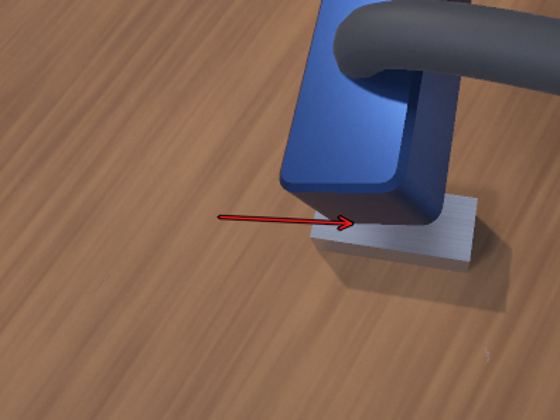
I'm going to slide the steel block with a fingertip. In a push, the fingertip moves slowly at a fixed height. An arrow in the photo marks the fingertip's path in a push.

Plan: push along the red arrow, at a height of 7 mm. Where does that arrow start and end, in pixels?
From (219, 217) to (351, 223)

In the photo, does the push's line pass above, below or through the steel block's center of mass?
Through it

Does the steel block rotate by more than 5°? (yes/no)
no
